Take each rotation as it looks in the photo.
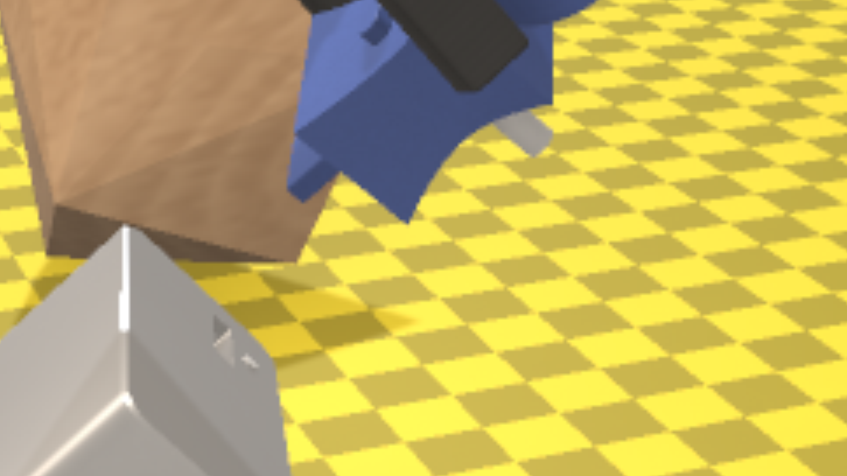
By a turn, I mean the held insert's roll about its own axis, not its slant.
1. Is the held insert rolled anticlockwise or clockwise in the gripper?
anticlockwise

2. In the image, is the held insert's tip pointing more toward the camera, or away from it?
away

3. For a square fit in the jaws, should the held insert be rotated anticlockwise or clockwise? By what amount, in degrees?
clockwise, 13°
